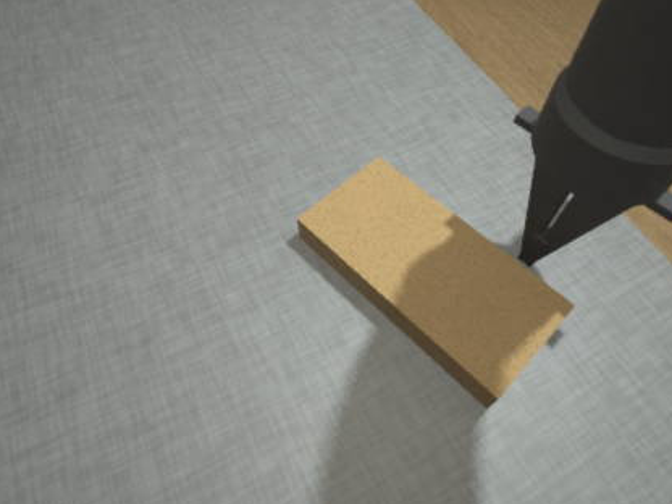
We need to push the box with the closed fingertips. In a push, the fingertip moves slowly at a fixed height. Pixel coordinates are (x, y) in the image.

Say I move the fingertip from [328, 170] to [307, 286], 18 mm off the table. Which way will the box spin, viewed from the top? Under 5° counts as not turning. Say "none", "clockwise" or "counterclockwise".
counterclockwise
